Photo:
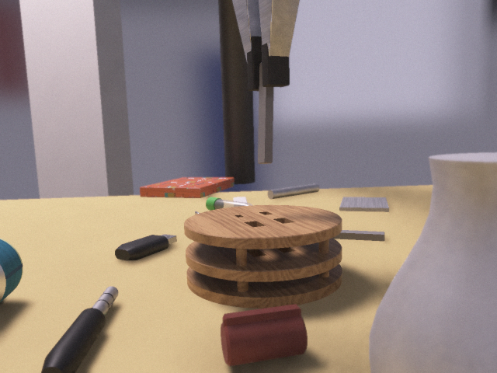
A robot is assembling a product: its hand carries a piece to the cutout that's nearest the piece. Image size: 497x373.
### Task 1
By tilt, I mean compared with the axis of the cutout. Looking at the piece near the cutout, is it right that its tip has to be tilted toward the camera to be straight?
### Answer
No

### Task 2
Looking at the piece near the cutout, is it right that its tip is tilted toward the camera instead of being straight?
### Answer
Yes

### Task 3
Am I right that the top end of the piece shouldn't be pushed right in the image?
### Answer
Yes
